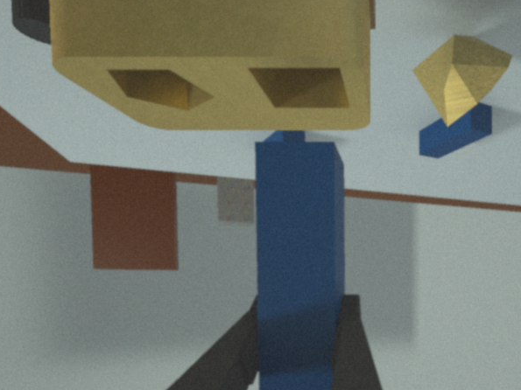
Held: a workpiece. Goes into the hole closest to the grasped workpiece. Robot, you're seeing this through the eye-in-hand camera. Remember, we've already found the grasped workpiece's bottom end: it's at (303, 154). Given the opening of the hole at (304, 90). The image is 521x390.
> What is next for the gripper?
It's lined up and straight, so push it straight in.
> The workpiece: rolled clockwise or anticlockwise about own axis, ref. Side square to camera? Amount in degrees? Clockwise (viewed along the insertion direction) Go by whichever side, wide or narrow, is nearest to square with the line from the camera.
12.7 degrees anticlockwise
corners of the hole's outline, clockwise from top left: (247, 67), (339, 67), (350, 108), (275, 108)
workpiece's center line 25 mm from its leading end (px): (304, 223)
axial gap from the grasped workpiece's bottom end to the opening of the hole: 22.6 mm
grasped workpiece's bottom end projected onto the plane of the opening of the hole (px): (302, 91)
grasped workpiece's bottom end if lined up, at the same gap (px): (304, 153)
